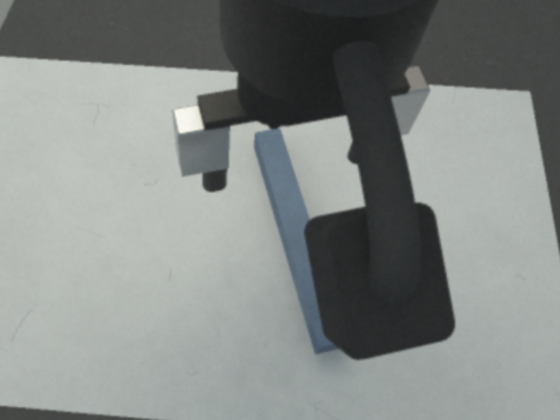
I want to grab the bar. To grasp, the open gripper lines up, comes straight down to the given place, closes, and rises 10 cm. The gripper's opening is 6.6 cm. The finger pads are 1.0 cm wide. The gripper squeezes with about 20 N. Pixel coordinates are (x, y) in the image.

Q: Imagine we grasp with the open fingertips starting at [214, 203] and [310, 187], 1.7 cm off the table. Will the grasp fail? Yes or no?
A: Yes
